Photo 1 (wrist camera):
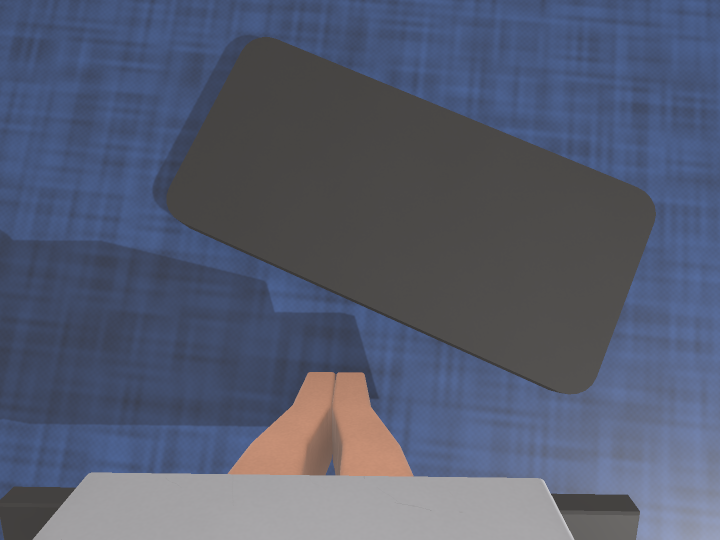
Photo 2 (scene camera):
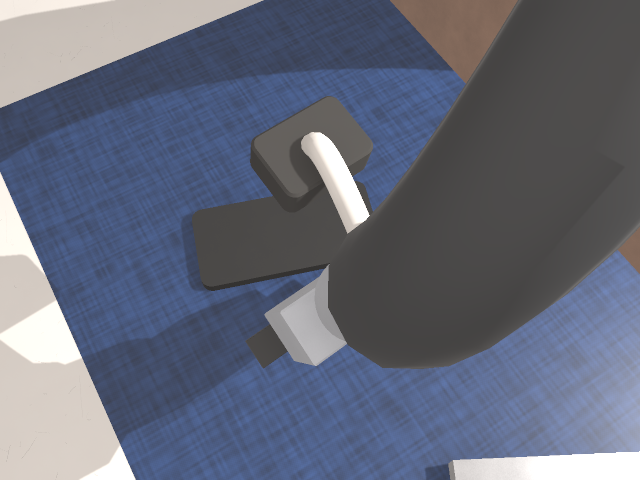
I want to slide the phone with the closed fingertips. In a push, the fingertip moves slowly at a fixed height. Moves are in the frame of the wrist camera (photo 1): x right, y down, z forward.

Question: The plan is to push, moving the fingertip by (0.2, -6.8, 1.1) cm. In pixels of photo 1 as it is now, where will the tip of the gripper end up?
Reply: (343, 193)

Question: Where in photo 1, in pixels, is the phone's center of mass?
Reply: (407, 208)

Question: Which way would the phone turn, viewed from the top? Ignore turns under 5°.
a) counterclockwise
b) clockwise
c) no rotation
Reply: b
